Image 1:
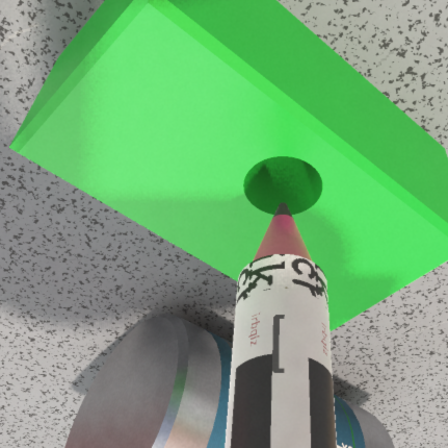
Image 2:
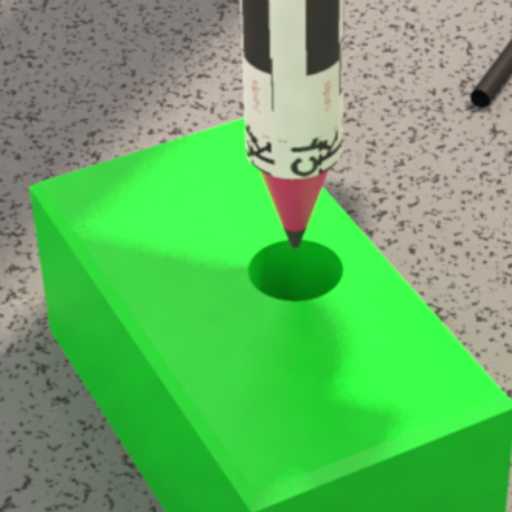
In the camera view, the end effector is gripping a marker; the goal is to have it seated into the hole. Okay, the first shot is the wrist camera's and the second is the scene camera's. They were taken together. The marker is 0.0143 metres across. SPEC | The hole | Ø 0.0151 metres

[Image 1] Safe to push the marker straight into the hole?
Yes. It's lined up and straight, so push it straight in.

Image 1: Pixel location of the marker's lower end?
[282, 205]

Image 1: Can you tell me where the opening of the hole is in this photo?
[283, 187]

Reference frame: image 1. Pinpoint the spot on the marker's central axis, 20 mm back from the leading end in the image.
[282, 292]

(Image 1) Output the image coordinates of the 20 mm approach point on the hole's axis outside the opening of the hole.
[282, 268]

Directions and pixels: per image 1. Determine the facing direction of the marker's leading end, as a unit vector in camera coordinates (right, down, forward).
[-0.01, -0.64, 0.77]

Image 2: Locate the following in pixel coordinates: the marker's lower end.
[295, 245]

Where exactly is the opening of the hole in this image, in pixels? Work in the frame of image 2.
[295, 269]

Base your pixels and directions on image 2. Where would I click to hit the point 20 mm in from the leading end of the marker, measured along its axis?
[293, 140]

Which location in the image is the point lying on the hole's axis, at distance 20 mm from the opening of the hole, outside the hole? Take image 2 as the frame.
[294, 167]

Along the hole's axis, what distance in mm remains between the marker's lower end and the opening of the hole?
4.9 mm

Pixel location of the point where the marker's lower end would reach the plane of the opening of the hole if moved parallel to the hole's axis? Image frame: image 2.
[295, 269]

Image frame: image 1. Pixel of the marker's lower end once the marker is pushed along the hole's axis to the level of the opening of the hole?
[283, 187]
